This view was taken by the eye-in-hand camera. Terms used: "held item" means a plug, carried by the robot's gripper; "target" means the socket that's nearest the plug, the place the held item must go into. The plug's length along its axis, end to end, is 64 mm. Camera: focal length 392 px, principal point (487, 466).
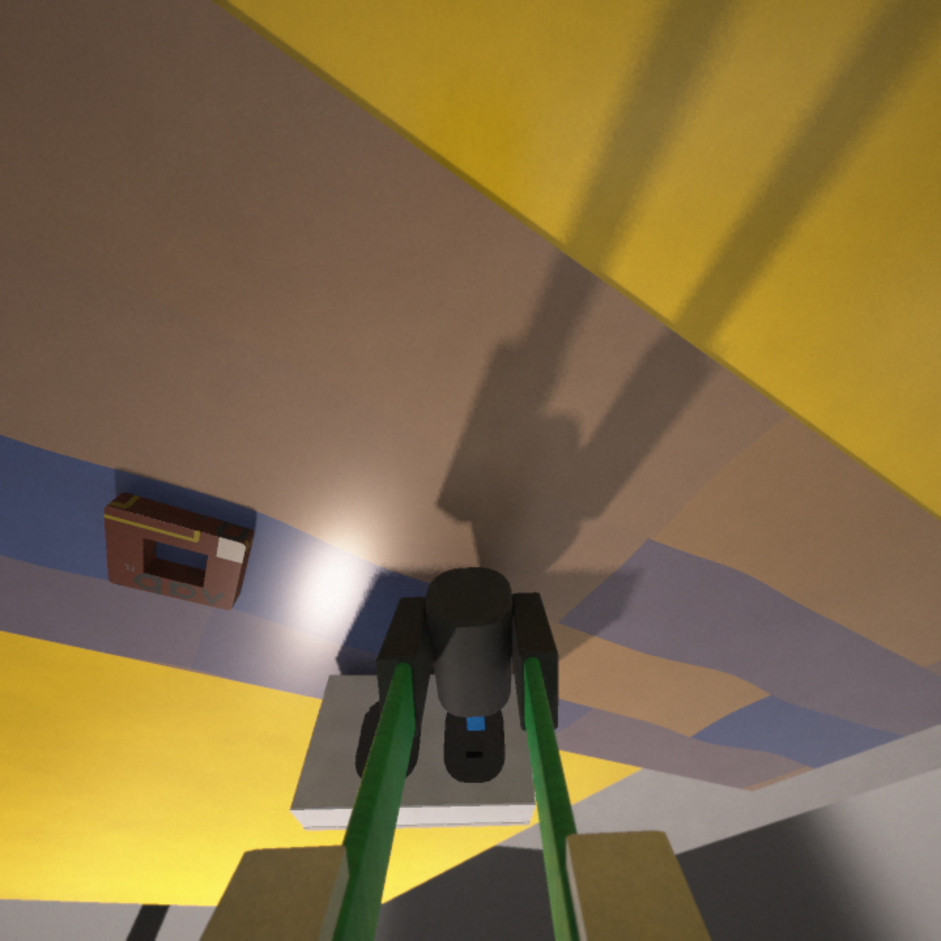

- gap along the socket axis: 23 mm
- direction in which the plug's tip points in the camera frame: [0.02, 0.88, 0.48]
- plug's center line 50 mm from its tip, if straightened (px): (480, 639)
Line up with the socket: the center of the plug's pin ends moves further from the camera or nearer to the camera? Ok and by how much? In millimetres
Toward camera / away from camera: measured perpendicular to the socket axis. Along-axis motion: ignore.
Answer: 0 mm
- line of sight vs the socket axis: 20°
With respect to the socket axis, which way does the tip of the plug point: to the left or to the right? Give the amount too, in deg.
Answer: right, 4°
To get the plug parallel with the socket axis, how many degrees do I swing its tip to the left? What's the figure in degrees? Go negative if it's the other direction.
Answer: +4
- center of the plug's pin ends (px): (476, 711)
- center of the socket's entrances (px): (474, 736)
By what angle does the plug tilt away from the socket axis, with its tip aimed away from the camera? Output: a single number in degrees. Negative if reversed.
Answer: -7
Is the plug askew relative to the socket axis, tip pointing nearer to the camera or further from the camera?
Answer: nearer
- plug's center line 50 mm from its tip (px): (470, 622)
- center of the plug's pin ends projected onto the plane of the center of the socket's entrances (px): (474, 736)
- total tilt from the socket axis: 8°
